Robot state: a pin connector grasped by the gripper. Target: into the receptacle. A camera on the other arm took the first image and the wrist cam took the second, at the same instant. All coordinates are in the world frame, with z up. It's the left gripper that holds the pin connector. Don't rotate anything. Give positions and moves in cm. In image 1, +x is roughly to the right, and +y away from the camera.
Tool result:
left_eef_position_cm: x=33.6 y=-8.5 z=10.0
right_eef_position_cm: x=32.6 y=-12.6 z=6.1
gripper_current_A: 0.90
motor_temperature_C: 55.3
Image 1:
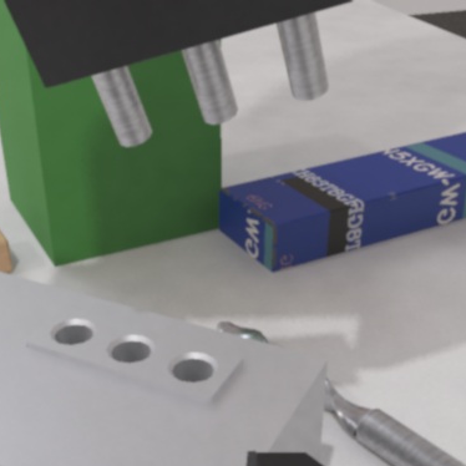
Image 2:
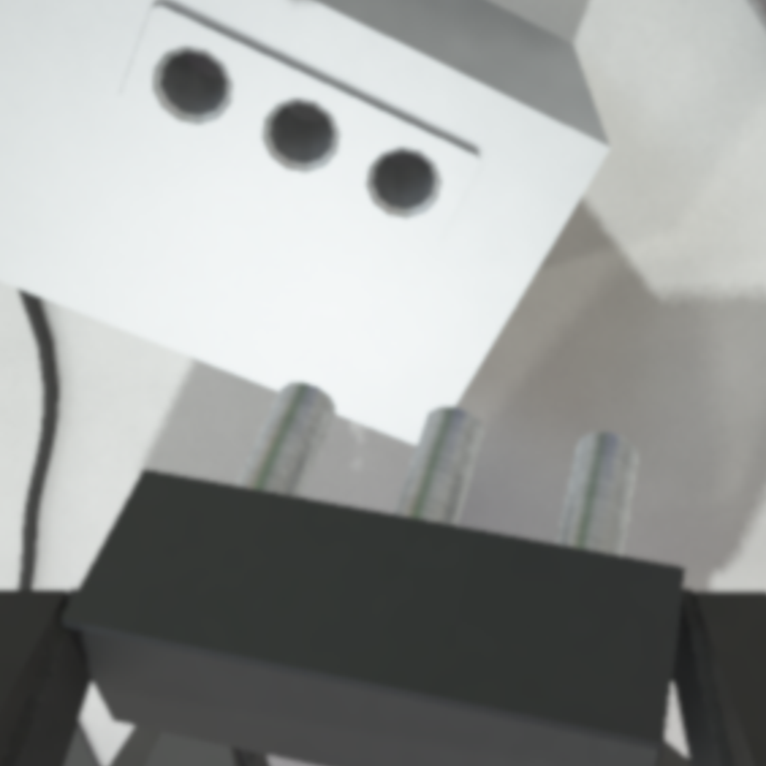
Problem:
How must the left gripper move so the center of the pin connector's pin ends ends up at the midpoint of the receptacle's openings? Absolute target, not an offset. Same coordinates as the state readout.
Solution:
x=32.1 y=-7.7 z=5.7
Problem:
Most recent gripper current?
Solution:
0.90 A
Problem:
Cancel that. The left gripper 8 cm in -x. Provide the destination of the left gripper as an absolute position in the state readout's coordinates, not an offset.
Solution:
x=25.6 y=-8.5 z=10.0
